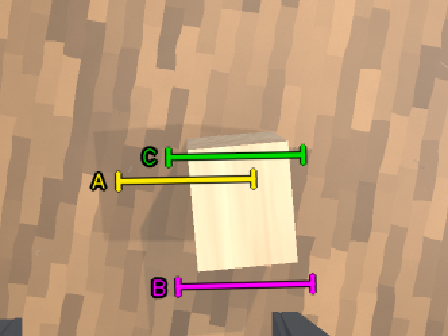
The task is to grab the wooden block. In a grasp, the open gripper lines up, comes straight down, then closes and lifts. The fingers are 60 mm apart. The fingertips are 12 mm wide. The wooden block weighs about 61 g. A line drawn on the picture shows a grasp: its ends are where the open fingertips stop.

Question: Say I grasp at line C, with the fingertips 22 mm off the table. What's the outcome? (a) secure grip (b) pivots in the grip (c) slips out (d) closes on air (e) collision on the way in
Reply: a
